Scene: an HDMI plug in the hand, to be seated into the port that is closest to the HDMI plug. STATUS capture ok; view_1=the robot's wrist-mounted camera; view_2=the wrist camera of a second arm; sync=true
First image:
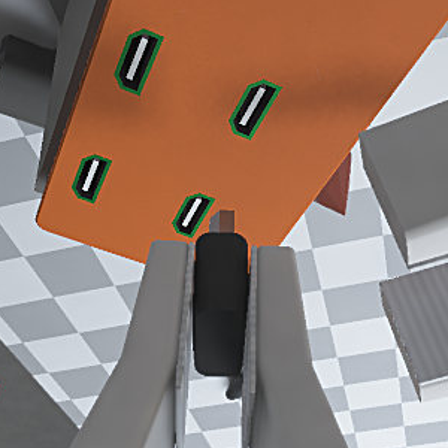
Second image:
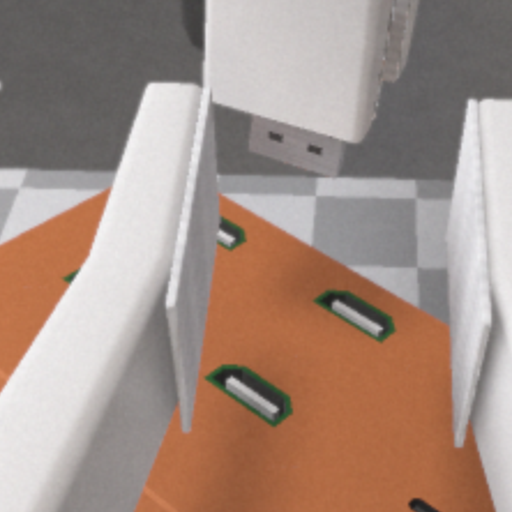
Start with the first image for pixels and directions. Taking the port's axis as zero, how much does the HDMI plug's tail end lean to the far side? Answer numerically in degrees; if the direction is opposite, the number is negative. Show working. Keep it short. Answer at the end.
If it were straight, the HDMI plug would be seen about 46° from end-on
It's seen about 40° from end-on
Its tail end leans 46 - 40 = 6° to the near side, so its tip points to the far side
Final answer: -6
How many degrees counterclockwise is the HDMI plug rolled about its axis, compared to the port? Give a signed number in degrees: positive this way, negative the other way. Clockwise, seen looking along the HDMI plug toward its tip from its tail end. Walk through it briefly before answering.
Across its tip, its midline runs from (208, 237) to (232, 238)
Matched to the port, that would run from (209, 234) to (231, 241)
So it's rolled about 22° counterclockwise
Final answer: 22
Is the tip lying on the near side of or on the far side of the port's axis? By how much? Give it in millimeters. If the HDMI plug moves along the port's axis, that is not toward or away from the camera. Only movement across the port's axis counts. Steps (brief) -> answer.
The first image: tip at (220, 238), port at (252, 108)
The second image: tip at (296, 157), port at (252, 391)
Let g be the gap along the axis, d the offset away from the first image's camera, and s the offset to the right in the first image
s ≈ -4.5 mm
In the first image it looks 24.2 mm out along the axis: 0.59 g + 0.81 d + 0.02 s = 24.2
In the second image it looks 5.2 mm across the axis (right is positive): -0.94 d - 0.35 s = 5.2
Solving: g = 46.5 mm, d = -3.9 mm
Final answer: Near side, 3.9 mm
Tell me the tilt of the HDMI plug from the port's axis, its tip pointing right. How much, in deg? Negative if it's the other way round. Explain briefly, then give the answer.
Tip at (220, 238)
20 mm back along its center line: (219, 312)
If it were straight, that would be at (213, 319)
The difference has a component of 6.2 px right
At about 5.73 px/mm, that's 6.2 / 5.73 = 1.1 mm
Its tail end leans asin(1.1 / 20) = 3° that way, so its tip points left
Final answer: -3
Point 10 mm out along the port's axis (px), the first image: (250, 135)
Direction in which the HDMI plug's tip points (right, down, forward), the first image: [0.02, -0.72, 0.70]
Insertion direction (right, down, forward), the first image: [0.08, -0.78, 0.62]
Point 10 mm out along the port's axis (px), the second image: (254, 348)
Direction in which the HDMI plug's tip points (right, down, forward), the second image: [-0.14, 0.76, 0.64]
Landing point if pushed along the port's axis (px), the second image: (282, 380)
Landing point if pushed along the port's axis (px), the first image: (233, 93)
